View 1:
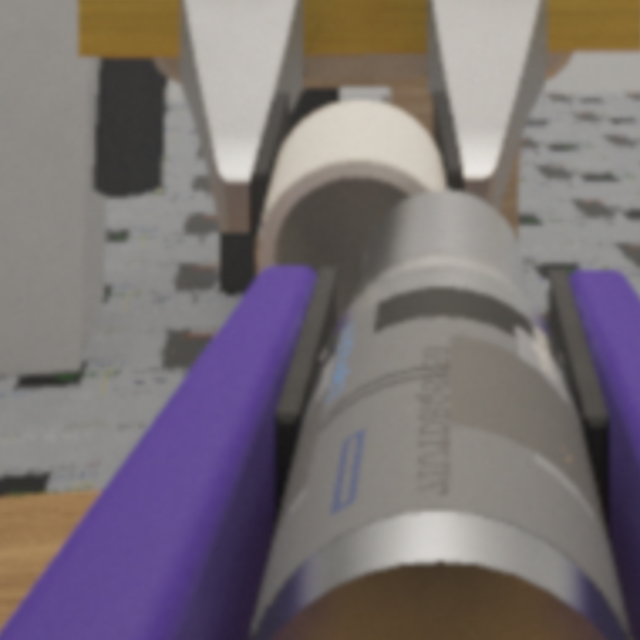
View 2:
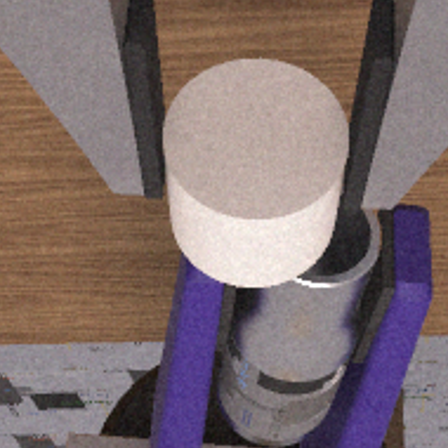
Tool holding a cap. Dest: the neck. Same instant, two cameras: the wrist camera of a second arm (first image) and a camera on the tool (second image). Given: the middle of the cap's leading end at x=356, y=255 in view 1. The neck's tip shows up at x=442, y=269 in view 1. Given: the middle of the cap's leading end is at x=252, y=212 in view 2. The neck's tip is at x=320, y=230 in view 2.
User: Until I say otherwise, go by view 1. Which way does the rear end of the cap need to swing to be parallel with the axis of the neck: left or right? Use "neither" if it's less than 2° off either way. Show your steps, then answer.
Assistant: Leading end at x=356, y=255
20 mm back along its center line: x=358, y=190
If it were straight, that would be at x=368, y=200
The difference has a component of 10.8 px left
At about 6.96 px/mm, that's 10.8 / 6.96 = 1.6 mm
Its rear end leans asin(1.6 / 20) = 5° that way, so its leading end points right
Final answer: right
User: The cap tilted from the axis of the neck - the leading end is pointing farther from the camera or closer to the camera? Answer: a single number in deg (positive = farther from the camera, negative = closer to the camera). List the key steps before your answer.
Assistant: Leading end at x=356, y=255
20 mm back along its center line: x=358, y=190
If it were straight, that would be at x=368, y=200
The difference has a component of 9.6 px closer to the camera
At about 6.95 px/mm, that's 9.6 / 6.95 = 1.4 mm
Its rear end leans asin(1.4 / 20) = 4° that way, so its leading end points farther from the camera
Final answer: +4
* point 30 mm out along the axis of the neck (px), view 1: x=443, y=187
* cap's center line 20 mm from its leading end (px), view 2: x=255, y=145
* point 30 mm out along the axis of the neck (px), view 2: x=354, y=115
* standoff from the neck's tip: 3.6 mm
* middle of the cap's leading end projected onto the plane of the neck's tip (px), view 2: x=250, y=224
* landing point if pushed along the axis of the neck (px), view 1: x=353, y=267
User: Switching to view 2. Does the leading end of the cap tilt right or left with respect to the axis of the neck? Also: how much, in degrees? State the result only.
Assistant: right, 3°
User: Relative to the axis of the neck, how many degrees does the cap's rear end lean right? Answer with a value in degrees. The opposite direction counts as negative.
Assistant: -3
